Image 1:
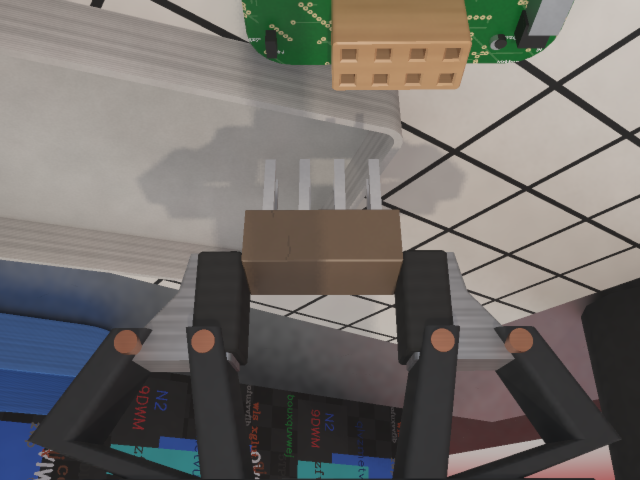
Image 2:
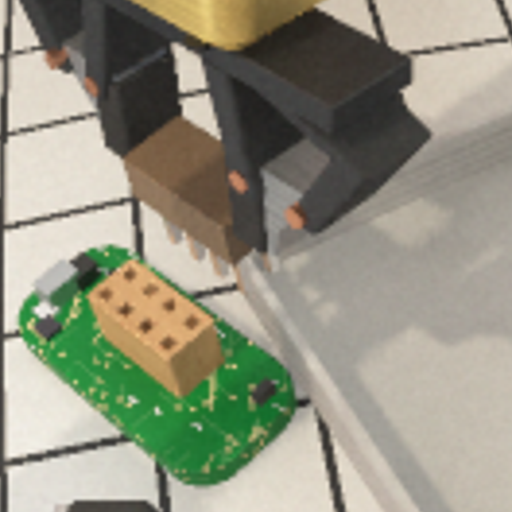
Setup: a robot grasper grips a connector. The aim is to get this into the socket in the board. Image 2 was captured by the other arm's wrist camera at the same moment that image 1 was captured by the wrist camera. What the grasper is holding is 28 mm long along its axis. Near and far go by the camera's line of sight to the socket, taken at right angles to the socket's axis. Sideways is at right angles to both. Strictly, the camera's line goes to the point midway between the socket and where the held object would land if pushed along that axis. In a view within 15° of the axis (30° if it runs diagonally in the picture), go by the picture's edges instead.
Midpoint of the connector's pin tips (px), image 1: (322, 172)
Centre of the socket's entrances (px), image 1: (398, 68)
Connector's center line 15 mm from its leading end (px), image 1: (322, 225)
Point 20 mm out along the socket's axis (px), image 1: (405, 134)
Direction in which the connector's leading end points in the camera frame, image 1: [0.00, -0.86, 0.51]
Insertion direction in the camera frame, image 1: [0.00, -0.88, 0.48]
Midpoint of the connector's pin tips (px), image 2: (223, 254)
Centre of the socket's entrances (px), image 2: (148, 306)
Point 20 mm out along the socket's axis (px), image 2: (130, 252)
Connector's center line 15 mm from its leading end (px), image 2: (211, 210)
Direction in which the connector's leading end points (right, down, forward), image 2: [0.03, 0.50, 0.87]
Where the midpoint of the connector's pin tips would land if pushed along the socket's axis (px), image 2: (238, 310)
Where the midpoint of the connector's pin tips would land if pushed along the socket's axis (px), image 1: (321, 106)

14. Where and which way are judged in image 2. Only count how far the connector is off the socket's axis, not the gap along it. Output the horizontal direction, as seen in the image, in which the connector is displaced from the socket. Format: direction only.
right

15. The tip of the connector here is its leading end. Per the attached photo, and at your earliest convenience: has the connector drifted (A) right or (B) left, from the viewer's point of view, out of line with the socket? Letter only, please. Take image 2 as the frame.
A

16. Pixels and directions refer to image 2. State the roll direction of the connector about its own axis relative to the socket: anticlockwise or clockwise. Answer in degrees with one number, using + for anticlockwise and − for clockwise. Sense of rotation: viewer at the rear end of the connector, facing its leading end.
0

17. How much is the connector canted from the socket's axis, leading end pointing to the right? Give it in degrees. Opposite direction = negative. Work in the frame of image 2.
1

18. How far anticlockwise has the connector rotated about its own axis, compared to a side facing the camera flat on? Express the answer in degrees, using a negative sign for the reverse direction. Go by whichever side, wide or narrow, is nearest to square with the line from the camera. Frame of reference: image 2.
31

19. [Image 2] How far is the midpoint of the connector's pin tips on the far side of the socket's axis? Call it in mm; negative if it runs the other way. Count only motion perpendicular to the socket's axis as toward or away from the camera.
-9.7
